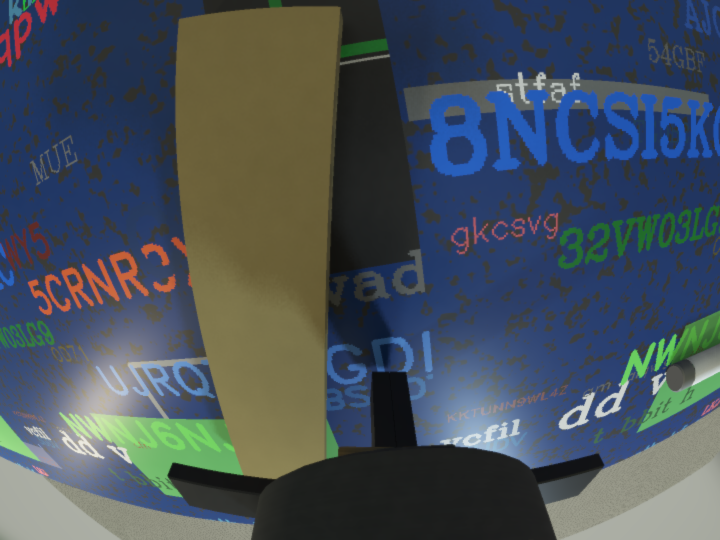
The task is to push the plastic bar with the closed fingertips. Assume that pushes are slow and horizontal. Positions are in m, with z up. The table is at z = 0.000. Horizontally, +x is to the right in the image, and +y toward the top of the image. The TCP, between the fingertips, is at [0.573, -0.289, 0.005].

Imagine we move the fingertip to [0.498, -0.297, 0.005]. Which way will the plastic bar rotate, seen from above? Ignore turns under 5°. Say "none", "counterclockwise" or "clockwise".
clockwise

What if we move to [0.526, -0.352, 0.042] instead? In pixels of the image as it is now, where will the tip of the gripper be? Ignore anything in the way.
[282, 523]
